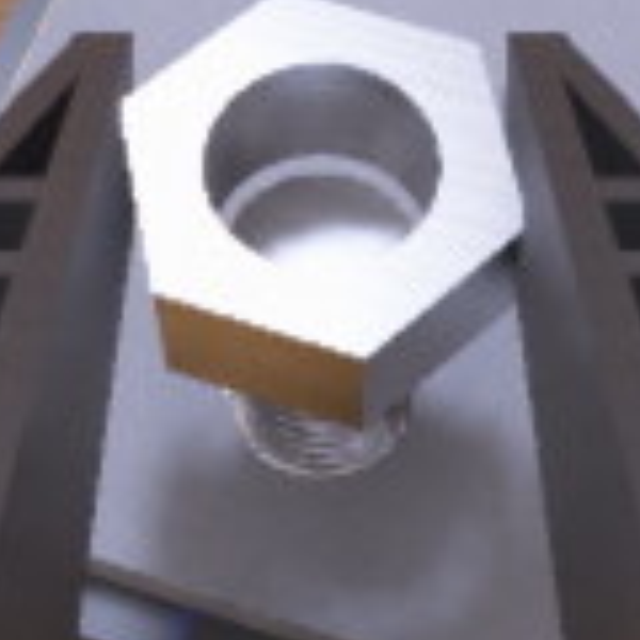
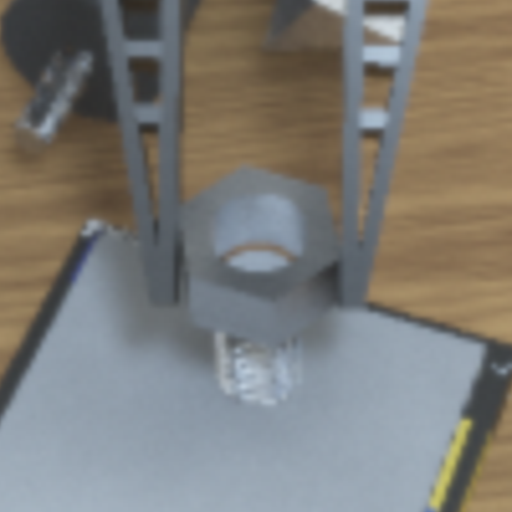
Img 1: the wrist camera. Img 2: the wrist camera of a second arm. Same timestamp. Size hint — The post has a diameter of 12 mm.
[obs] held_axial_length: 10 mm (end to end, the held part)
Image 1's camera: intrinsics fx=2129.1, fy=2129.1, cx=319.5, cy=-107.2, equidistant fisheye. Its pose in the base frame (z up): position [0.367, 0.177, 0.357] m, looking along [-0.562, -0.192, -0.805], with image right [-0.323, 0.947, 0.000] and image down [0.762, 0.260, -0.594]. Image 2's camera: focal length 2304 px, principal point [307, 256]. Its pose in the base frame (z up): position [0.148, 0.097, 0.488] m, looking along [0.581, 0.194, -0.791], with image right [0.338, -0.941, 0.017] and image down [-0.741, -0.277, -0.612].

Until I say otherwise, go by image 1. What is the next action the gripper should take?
It's lined up and straight, so slide it straight on.
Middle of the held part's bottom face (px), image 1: [320, 252]
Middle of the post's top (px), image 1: [320, 259]
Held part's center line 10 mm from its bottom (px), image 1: [320, 165]
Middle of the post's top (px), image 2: [258, 283]
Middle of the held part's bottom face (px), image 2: [258, 280]
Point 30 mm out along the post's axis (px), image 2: [258, 131]
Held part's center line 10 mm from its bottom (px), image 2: [258, 232]
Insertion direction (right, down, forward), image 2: [-0.02, 0.61, 0.79]
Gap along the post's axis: 0.7 mm
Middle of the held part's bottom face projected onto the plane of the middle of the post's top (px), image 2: [258, 284]
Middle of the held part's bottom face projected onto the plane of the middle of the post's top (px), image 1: [320, 258]
